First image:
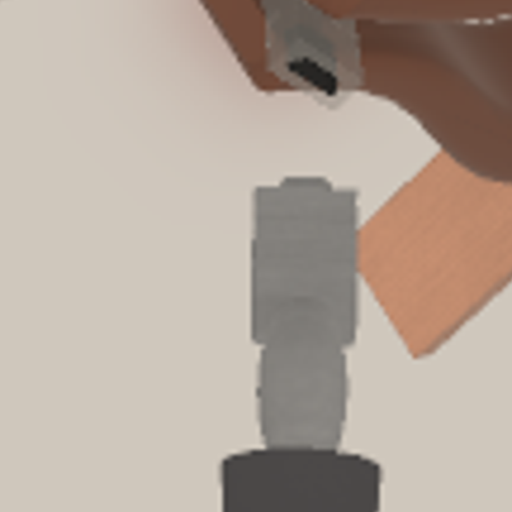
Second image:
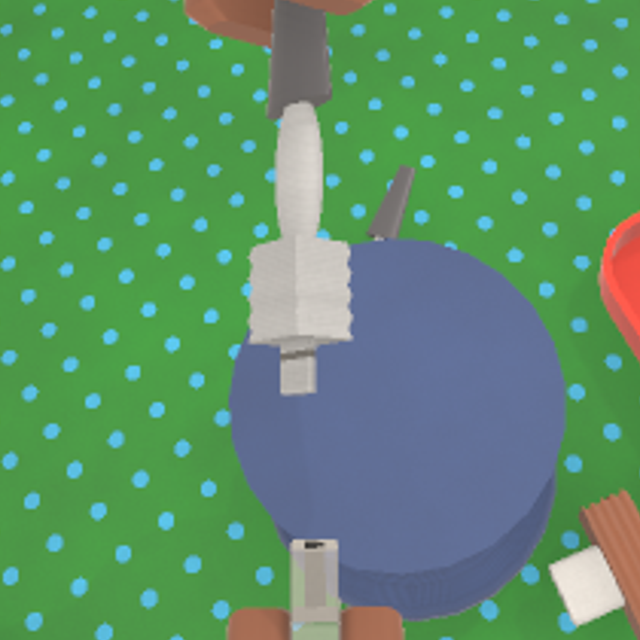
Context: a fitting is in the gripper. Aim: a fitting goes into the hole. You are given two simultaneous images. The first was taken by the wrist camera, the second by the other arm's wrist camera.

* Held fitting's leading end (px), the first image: (305, 183)
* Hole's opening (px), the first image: (315, 75)
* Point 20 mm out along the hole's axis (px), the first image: (330, 233)
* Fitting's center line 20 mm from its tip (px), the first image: (302, 360)
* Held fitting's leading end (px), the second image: (300, 393)
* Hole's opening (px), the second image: (314, 544)
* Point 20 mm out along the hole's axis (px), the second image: (312, 328)
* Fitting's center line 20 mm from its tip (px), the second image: (299, 196)
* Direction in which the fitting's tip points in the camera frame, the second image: [0.01, 0.93, -0.36]
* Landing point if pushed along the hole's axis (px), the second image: (301, 543)
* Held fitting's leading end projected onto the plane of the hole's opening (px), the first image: (297, 78)

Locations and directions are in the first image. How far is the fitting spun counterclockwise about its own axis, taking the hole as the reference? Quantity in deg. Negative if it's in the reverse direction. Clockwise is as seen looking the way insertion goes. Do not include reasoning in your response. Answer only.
38

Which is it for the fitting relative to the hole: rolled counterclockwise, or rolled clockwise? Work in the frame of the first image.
Counterclockwise

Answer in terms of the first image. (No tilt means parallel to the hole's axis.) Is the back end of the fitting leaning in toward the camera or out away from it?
toward

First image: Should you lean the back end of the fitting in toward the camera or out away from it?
away
